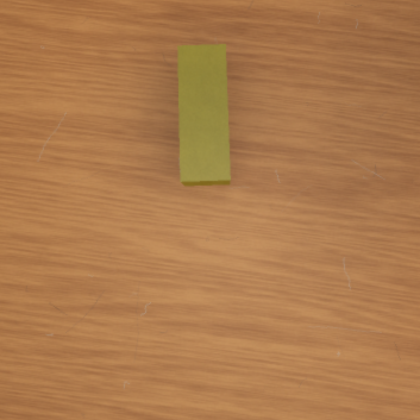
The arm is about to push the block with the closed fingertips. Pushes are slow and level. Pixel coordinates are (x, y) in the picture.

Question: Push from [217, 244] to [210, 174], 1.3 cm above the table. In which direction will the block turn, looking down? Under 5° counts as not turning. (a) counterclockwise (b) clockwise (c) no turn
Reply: c

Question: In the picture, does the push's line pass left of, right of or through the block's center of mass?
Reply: Through it

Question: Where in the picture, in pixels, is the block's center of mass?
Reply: [204, 117]

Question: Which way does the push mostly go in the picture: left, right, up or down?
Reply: up
